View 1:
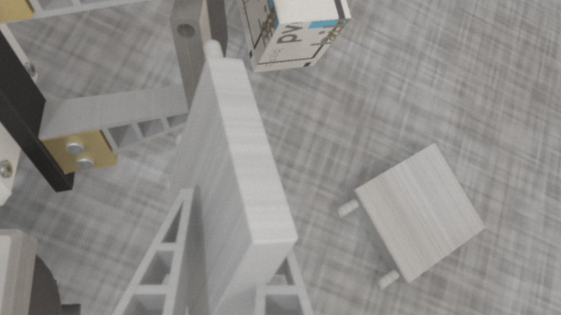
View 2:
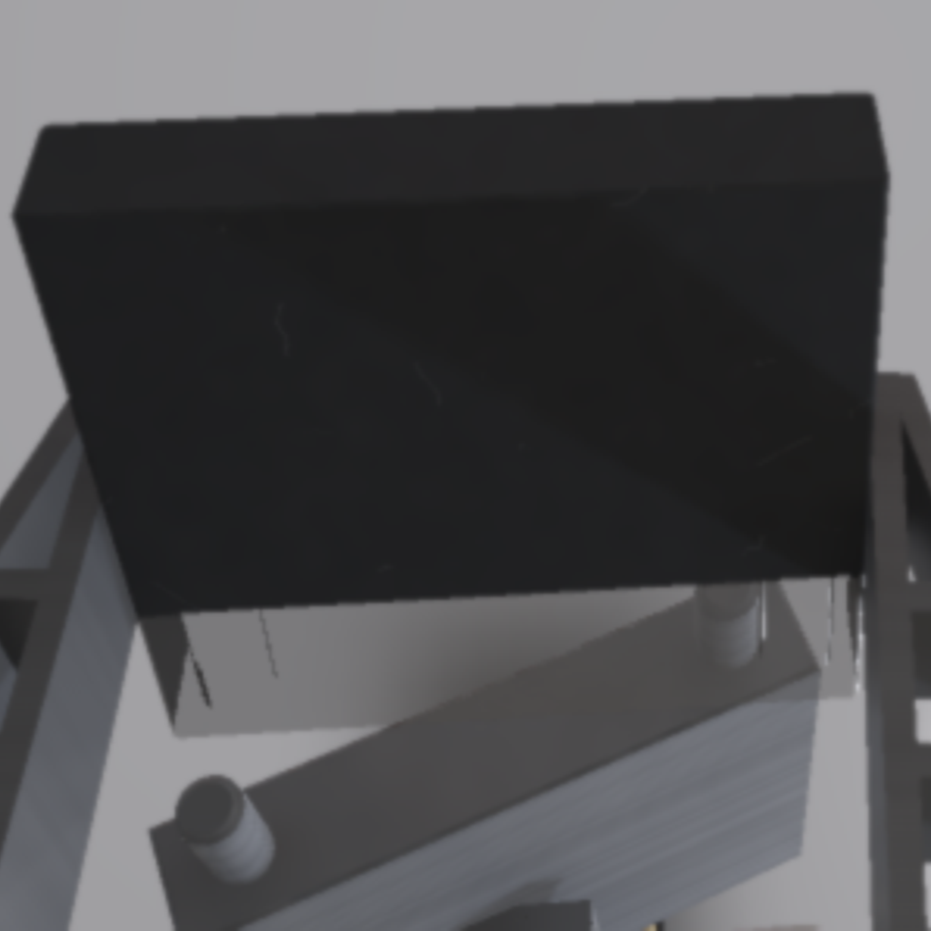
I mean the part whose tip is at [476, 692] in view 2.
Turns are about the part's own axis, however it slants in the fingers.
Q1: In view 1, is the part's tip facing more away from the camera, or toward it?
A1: away
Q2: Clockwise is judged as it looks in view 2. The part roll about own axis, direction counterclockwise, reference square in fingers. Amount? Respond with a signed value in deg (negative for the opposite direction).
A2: +20.2
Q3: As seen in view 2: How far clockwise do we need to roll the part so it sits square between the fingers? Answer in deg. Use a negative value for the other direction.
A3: +20.2
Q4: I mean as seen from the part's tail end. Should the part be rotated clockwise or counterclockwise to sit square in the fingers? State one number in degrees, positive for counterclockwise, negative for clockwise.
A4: +20.2
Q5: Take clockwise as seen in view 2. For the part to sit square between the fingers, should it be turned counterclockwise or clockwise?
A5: clockwise
